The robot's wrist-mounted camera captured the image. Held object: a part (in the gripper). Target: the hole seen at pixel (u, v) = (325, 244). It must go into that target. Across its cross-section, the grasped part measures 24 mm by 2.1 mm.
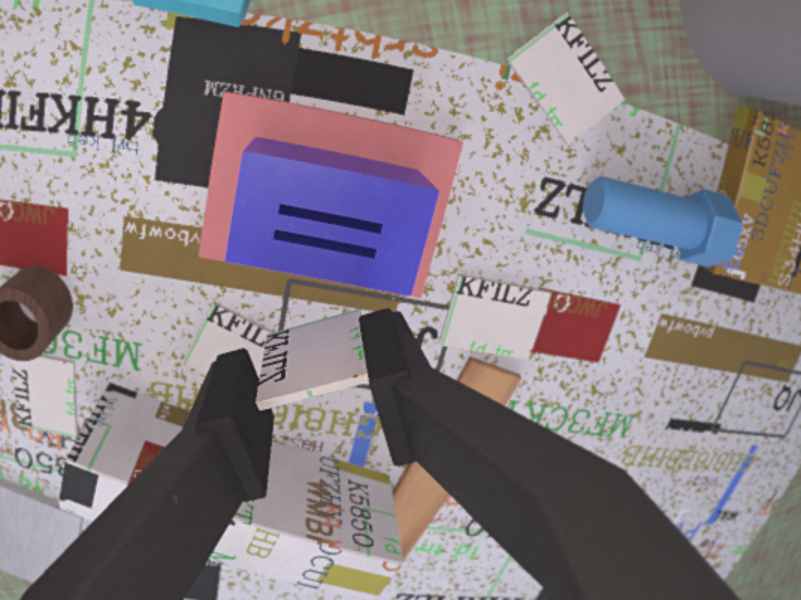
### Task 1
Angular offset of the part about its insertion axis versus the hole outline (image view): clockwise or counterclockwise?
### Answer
counterclockwise
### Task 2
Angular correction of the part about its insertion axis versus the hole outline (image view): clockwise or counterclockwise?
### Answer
clockwise
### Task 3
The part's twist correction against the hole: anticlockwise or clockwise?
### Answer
The twist correction is clockwise.
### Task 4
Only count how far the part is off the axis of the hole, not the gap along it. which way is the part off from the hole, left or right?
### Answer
left
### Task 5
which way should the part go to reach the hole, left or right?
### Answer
right
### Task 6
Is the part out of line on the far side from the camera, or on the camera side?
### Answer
On the far side from the camera, 20.7 mm.
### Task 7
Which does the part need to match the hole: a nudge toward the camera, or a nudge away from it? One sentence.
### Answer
It needs a nudge toward the camera.
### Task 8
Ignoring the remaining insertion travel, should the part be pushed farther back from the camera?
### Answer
No.
